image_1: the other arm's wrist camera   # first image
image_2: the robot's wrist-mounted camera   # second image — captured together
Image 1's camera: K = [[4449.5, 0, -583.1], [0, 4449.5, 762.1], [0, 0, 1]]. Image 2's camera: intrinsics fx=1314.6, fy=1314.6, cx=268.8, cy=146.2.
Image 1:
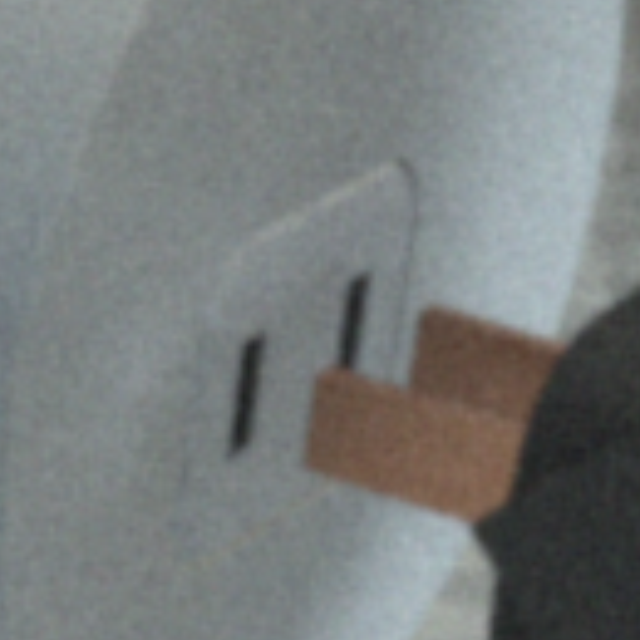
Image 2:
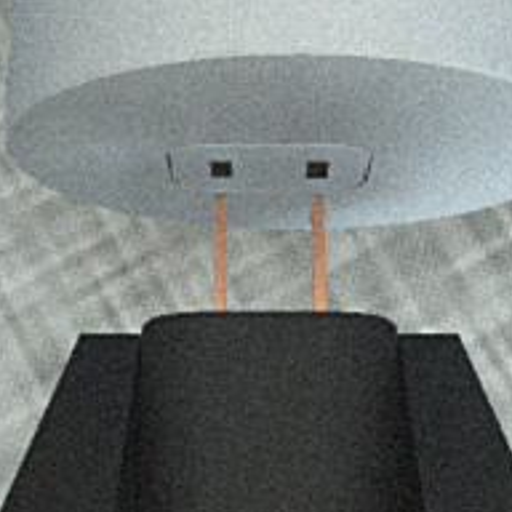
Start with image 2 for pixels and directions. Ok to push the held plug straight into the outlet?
Yes. It's lined up and straight, so push it straight in.
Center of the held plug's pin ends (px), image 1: x=364, y=383
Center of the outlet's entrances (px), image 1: x=299, y=363
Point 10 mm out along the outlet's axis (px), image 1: x=447, y=410
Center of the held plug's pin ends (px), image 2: x=269, y=201
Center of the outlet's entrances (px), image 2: x=269, y=169
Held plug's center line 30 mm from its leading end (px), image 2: x=269, y=433
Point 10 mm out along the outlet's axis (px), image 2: x=269, y=243
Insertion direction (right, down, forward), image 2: [0.00, -0.95, 0.31]
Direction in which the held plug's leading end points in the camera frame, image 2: [0.00, -0.95, 0.31]
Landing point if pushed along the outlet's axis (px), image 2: x=269, y=169
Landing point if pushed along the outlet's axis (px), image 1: x=300, y=362
